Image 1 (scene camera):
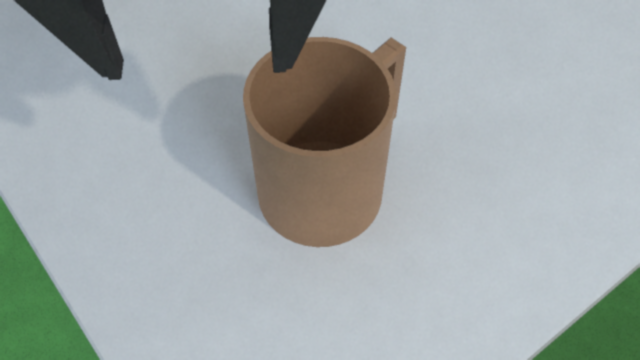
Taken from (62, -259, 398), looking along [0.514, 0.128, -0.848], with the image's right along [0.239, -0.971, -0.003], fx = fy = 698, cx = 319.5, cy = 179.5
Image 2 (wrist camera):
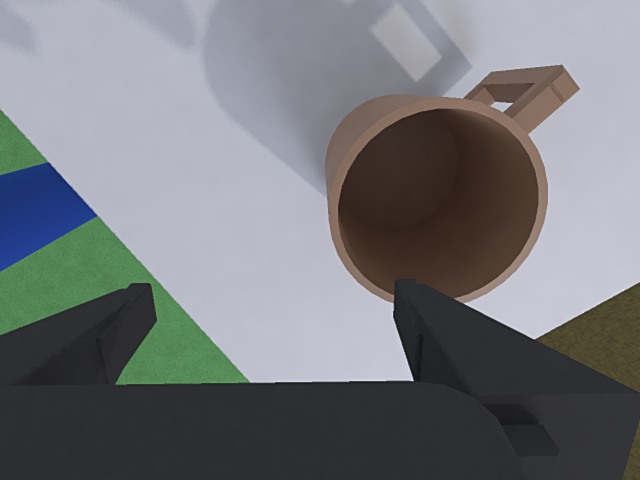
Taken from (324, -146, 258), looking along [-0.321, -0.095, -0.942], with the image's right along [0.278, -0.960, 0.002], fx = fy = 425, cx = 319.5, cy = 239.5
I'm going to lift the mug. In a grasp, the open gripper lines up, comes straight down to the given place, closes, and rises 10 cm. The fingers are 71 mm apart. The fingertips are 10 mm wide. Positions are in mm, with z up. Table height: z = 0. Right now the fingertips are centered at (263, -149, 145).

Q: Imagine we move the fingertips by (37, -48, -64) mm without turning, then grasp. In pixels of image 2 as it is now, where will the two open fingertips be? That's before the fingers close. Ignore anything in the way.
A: (336, 183) and (505, 181)

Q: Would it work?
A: No.
